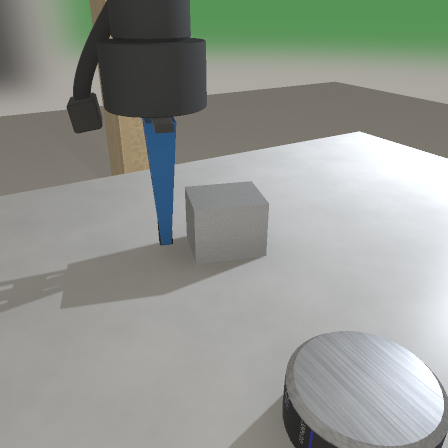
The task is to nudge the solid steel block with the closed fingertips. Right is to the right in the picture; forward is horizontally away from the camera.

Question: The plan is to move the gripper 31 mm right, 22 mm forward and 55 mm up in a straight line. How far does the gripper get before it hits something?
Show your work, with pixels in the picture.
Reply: Path of the gripper's tip: [165, 241] to [198, 180]
Height above the table: 11 mm to 66 mm
After 34 mm, a finger hits the solid steel block at [187, 192].
Answer: About 34 mm
